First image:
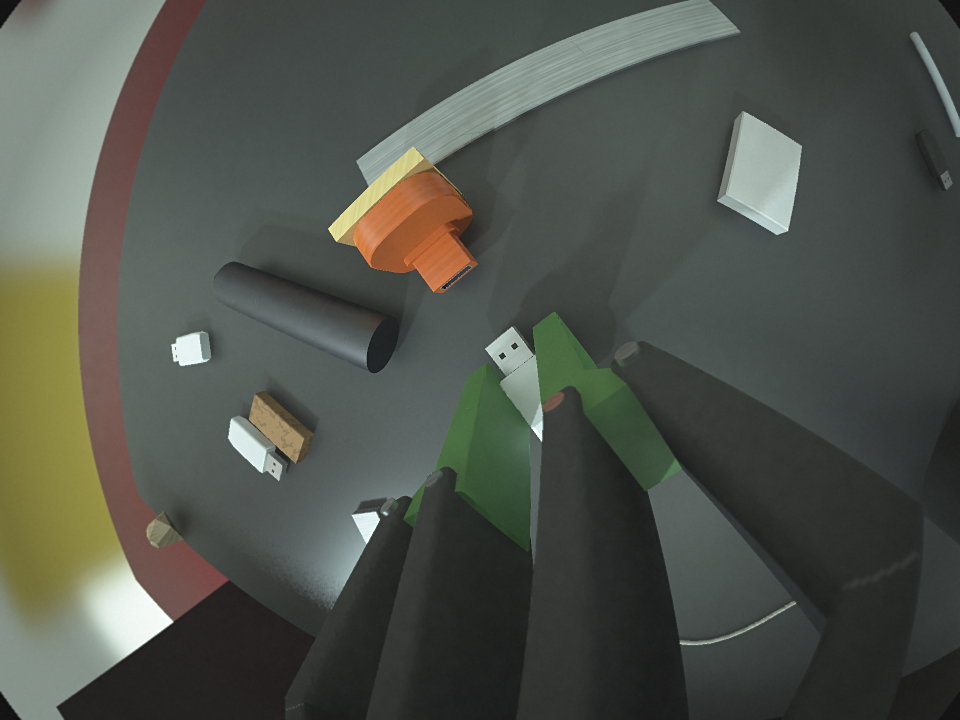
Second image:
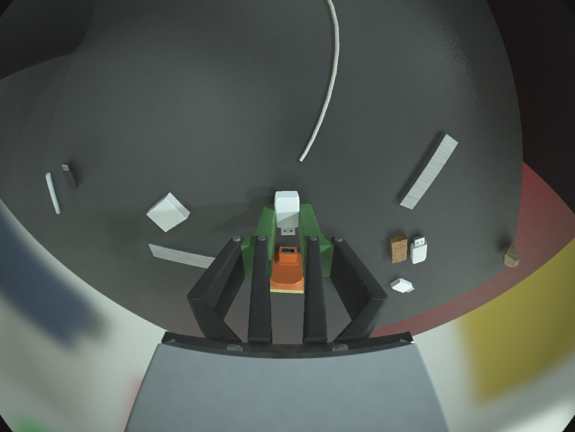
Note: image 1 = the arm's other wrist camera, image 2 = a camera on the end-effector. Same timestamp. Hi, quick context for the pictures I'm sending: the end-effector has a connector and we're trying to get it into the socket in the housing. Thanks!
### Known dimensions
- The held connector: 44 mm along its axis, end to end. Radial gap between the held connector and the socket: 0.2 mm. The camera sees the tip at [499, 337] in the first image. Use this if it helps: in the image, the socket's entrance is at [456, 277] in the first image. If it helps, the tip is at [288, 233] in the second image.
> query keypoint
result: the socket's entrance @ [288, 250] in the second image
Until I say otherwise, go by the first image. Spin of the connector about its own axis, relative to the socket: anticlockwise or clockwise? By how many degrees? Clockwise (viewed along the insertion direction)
anticlockwise, 3°

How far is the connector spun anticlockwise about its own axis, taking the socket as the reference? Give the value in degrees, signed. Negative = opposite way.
+3

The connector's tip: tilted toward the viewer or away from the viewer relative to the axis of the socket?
away

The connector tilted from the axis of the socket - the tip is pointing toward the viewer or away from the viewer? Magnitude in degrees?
away, 4°

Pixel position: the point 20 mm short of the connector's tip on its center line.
[536, 384]

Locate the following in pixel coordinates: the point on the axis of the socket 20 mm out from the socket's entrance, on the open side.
[490, 323]

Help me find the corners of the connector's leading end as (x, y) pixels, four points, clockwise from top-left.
[484, 348], [511, 326], [514, 325], [488, 347]

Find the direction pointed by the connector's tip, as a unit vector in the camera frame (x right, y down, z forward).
[-0.60, -0.79, 0.11]

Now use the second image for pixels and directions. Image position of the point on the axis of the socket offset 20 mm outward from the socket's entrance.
[288, 236]

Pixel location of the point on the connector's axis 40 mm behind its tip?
[286, 198]

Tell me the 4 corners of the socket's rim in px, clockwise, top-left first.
[281, 248], [294, 248], [294, 252], [281, 252]

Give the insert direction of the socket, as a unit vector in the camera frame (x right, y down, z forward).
[-0.01, 0.75, 0.66]

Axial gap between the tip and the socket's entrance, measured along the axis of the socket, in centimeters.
2.56 cm

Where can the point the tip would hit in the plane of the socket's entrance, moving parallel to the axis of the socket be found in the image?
[287, 251]

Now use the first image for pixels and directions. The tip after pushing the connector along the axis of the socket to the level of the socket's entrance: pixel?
[455, 276]
